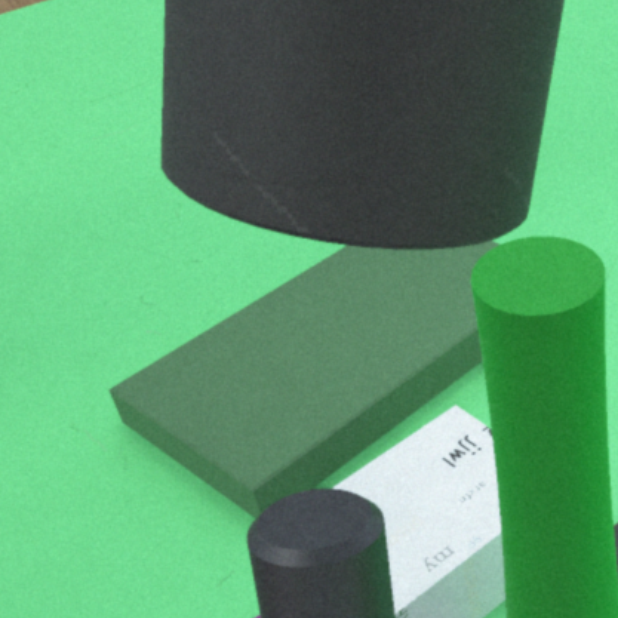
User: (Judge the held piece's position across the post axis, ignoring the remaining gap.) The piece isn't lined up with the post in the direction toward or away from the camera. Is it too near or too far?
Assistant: Too near

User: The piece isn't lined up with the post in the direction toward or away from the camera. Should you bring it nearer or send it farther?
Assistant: Farther

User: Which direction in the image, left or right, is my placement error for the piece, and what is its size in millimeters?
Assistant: Right, 3.2 mm

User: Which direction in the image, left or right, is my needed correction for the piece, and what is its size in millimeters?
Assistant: Left, 3.2 mm

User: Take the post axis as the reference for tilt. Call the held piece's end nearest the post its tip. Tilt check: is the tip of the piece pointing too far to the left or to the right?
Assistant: left

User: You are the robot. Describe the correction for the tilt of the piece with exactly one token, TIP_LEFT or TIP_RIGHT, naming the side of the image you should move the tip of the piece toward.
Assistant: TIP_RIGHT

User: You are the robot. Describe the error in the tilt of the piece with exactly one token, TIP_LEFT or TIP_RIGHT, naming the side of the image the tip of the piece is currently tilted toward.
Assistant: TIP_LEFT
